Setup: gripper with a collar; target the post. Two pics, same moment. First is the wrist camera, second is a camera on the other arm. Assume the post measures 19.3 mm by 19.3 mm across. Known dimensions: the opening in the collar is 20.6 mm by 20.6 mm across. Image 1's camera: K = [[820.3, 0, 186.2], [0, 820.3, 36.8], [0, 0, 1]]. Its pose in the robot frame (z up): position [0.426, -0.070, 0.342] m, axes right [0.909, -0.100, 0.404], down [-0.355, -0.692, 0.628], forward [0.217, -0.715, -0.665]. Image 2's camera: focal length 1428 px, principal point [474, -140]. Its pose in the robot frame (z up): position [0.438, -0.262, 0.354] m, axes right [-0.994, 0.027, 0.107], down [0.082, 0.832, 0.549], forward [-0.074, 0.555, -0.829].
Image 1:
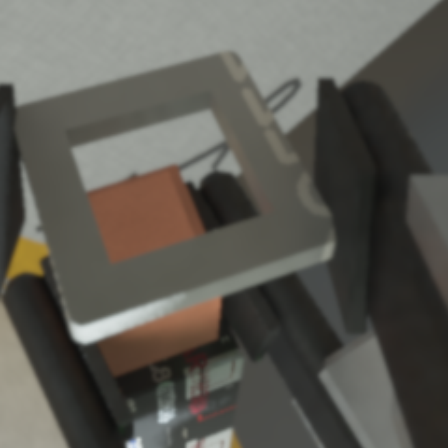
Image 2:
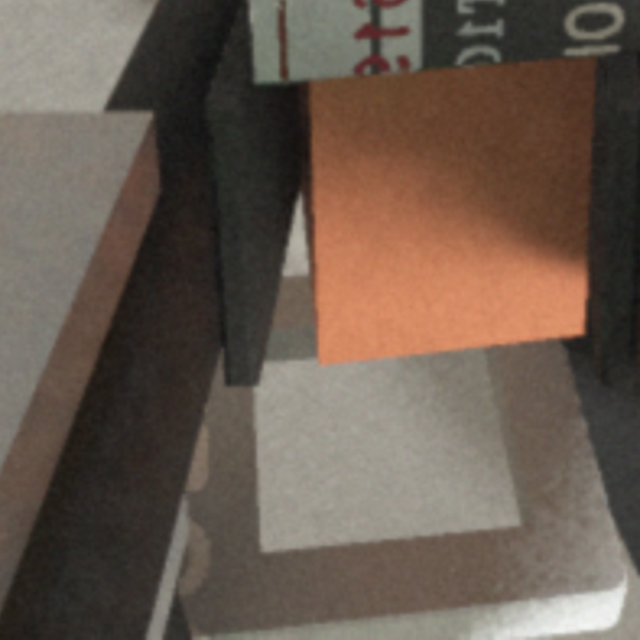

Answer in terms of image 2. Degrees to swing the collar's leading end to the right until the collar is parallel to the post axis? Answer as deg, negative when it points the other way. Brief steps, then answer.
Leading end at [384, 421]
10 mm back along its center line: [378, 499]
If it were straight, that would be at [384, 506]
The difference has a component of 6.4 px to the left
At about 11.86 px/mm, that's 6.4 / 11.86 = 0.5 mm
Its rear end leans asin(0.5 / 10) = 3° that way, so its leading end points to the right
Answer: -3
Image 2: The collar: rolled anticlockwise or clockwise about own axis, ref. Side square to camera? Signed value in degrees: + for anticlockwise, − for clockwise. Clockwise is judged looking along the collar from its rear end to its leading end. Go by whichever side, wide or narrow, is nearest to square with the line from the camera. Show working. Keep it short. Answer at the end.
Across its leading end, its midline runs from [176, 440] to [581, 404]
Square to the camera, that would run from [180, 409] to [586, 434]
So it's rolled about 10° clockwise
Answer: -10
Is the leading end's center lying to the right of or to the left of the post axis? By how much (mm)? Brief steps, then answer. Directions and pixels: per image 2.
Leading end at [384, 421], post at [432, 276]
Gap along the axis ≈ 13.1 mm
Pushed straight on, it lands at [383, 300]
Its miss has a component of 48.5 px to the left
Scale that way ≈ 12.86 px/mm
Offset = 48.5 / 12.86 = 3.8 mm
Answer: Left, 3.8 mm
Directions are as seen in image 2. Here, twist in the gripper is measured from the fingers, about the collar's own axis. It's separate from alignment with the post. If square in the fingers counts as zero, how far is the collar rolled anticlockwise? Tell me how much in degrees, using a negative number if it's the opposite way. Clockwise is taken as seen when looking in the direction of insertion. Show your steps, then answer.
Across its leading end, its midline runs from [176, 440] to [581, 404]
Square in the fingers, that would run from [189, 502] to [555, 351]
So it's rolled about 20° anticlockwise
Answer: 20
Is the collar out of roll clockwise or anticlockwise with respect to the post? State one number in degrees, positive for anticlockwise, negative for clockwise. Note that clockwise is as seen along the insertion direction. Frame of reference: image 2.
1
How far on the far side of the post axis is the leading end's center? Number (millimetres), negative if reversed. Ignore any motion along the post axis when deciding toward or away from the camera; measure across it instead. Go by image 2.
-2.6
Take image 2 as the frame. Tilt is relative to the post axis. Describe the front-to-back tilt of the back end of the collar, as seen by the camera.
Leaning away from the camera
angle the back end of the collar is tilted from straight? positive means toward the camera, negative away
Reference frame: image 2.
-4°
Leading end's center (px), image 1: [165, 188]
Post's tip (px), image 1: [135, 230]
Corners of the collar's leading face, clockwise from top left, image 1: [12, 127], [233, 68], [338, 256], [75, 347]
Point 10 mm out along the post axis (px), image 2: [431, 368]
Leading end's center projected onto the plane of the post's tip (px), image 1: [167, 234]
